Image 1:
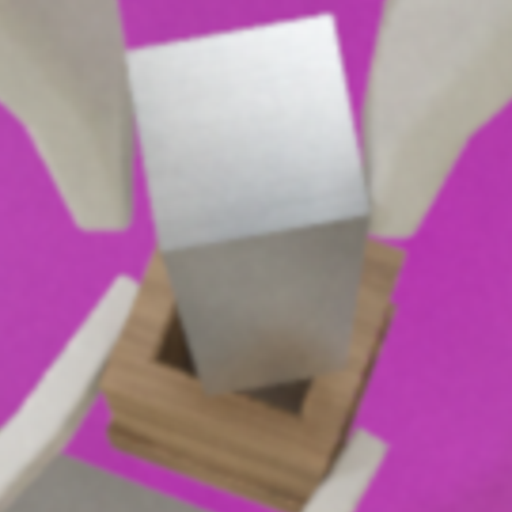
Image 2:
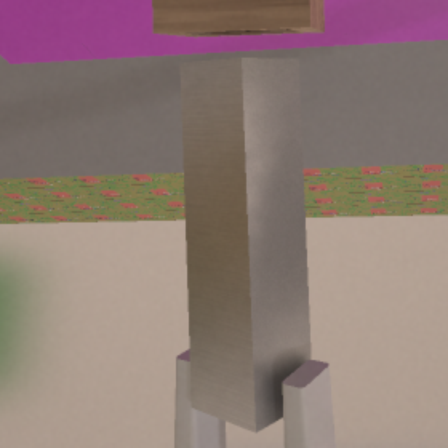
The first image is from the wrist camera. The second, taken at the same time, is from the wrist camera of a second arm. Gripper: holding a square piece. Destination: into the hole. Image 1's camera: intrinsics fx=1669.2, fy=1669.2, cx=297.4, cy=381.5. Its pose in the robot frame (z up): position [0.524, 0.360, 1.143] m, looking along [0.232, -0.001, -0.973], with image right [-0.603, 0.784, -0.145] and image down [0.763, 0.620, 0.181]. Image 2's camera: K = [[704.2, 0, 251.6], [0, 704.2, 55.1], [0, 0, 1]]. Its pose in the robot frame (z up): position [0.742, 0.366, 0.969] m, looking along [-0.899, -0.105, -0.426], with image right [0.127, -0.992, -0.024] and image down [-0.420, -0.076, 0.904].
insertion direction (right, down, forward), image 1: [-0.03, 0.22, 0.98]
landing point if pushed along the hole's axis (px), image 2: [238, 32]
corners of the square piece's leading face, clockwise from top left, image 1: [181, 260], [319, 235], [345, 371], [205, 396]
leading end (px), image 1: [262, 315]

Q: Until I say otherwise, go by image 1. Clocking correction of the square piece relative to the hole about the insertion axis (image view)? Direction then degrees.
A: CW 31 deg

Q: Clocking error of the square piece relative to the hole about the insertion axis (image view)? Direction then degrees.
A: CCW 31 deg
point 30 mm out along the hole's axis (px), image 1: [256, 262]
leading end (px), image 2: [239, 60]
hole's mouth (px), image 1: [254, 316]
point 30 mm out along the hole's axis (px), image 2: [249, 149]

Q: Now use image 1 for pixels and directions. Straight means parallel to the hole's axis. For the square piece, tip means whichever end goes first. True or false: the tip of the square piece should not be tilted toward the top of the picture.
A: True

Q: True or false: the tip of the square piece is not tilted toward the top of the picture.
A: False
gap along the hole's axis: 7.2 mm
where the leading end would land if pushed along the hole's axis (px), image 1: [262, 327]
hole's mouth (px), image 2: [246, 32]

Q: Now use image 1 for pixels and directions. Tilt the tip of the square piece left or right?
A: Left

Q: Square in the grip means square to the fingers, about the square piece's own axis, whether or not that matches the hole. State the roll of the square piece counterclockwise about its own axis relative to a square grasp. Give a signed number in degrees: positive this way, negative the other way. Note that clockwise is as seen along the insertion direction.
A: 11

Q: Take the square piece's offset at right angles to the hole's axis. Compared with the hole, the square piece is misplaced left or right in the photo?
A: Right
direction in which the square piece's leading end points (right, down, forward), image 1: [0.00, 0.18, 0.98]

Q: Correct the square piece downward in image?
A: No
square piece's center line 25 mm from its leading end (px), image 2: [243, 158]
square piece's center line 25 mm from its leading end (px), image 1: [259, 276]

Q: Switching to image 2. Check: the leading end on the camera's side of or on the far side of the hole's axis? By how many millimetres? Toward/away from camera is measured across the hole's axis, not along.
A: 0.8 mm to the camera's side
